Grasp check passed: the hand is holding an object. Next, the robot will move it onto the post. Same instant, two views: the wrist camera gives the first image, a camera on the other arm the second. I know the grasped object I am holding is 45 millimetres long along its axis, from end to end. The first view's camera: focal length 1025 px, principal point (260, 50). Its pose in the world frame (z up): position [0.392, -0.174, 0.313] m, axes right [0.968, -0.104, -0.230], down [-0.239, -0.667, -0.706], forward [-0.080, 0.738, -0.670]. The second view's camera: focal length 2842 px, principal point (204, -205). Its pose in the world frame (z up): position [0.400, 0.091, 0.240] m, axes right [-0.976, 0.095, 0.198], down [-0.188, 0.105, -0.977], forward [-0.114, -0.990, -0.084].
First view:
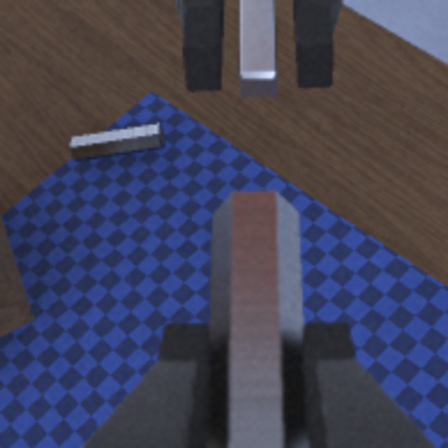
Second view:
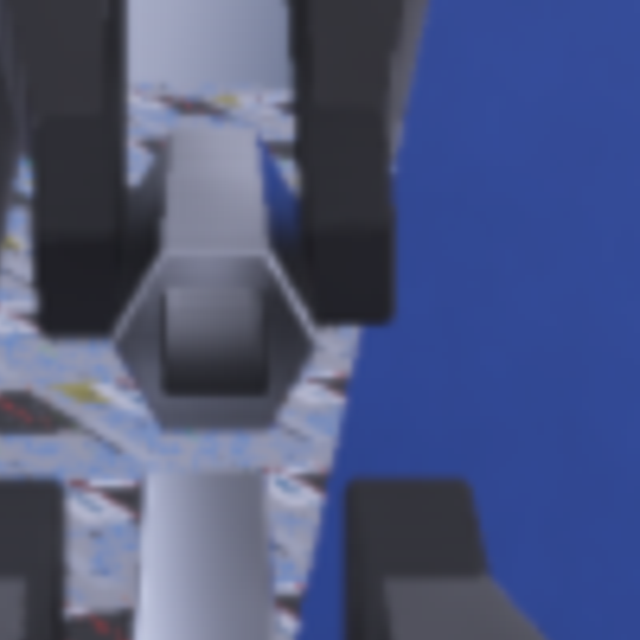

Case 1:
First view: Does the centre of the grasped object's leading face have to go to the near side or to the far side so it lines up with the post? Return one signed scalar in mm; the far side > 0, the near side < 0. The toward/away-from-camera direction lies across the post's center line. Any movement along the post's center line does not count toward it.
+2.5

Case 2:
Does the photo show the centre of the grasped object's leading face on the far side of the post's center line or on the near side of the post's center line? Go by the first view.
Near side

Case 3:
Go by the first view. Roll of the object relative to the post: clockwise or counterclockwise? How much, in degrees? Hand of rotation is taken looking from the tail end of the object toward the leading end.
0°

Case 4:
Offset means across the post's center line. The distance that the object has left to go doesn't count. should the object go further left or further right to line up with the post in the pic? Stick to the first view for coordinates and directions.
further right

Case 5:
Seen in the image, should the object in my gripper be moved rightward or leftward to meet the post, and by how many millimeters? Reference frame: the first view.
Rightward, 0.7 mm

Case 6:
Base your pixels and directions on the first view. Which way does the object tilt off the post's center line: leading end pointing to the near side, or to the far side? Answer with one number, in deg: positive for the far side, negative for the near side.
0
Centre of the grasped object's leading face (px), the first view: (255, 212)
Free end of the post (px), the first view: (258, 87)
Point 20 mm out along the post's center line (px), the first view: (259, 181)
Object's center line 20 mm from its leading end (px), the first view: (256, 332)
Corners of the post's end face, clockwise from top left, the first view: (242, 77), (273, 76), (274, 97), (243, 98)
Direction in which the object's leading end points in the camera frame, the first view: [-0.01, -0.71, 0.70]
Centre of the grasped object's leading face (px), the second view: (215, 343)
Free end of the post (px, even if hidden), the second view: (204, 525)
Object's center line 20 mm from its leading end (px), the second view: (214, 271)
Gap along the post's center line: 27.8 mm
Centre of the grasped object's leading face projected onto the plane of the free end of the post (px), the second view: (217, 476)
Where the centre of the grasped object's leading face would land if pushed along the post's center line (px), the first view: (254, 77)
